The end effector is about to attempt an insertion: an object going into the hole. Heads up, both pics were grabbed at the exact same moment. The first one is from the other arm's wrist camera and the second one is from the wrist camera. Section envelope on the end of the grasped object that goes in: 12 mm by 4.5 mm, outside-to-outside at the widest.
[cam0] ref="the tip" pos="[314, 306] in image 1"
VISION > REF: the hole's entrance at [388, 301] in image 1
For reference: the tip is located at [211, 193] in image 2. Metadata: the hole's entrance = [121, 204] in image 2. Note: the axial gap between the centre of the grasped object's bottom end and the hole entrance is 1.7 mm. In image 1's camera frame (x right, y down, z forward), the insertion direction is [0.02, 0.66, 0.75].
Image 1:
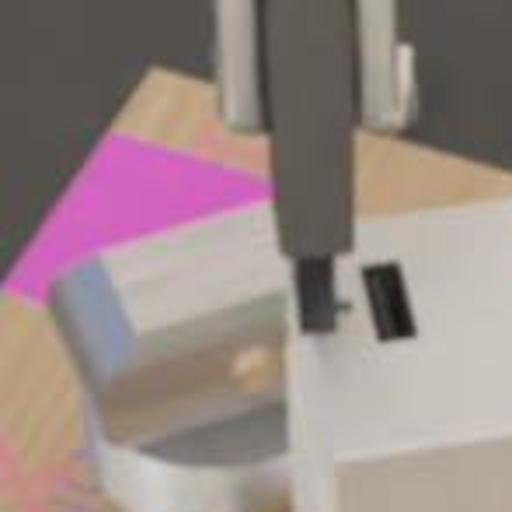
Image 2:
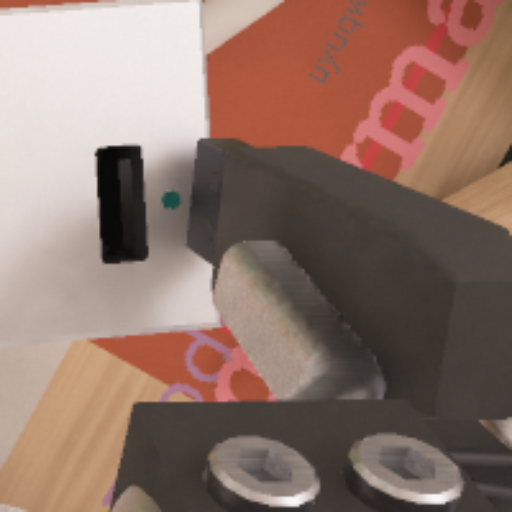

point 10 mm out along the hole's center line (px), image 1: [388, 245]
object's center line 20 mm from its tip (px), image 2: [298, 243]
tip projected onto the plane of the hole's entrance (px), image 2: [204, 193]
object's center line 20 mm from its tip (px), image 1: [310, 164]
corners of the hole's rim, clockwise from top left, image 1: [358, 265], [399, 259], [420, 338], [377, 344]
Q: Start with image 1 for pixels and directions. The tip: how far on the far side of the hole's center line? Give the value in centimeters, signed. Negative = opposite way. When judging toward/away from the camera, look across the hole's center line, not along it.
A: -0.20
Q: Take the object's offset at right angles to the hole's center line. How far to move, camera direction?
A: 2.0 mm away from the camera.
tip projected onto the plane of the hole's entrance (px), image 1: [314, 315]
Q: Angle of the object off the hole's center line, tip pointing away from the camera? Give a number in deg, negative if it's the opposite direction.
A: -13
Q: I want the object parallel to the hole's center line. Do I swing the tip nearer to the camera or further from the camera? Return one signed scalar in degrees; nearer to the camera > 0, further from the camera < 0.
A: -13
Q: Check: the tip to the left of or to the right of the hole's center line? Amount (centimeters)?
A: 0.90 cm left
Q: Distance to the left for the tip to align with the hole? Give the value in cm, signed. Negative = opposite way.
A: -0.90
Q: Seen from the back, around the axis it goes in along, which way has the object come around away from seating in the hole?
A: Clockwise
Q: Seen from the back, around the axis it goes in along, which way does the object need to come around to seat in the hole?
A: Counterclockwise
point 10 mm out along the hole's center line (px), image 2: [158, 205]
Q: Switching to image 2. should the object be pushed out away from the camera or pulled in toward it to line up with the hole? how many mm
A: pulled in toward the camera, 9.1 mm
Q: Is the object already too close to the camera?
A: No
